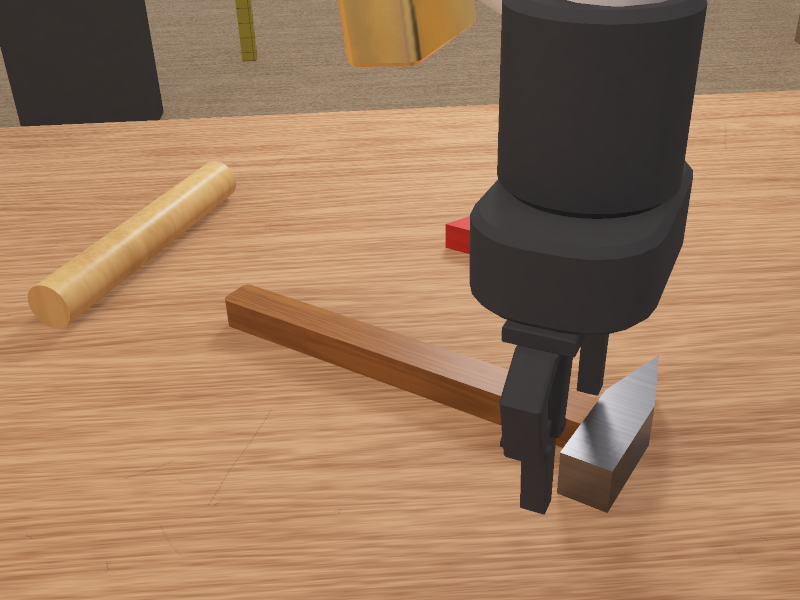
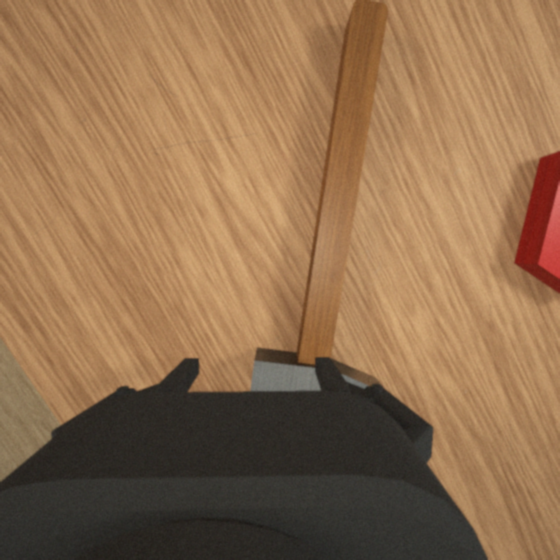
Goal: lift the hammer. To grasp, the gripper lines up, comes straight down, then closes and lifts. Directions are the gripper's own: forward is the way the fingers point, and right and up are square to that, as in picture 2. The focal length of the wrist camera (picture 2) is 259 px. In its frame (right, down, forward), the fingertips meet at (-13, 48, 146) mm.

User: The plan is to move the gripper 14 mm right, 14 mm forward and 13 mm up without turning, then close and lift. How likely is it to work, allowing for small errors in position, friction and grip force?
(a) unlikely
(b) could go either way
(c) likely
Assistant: b
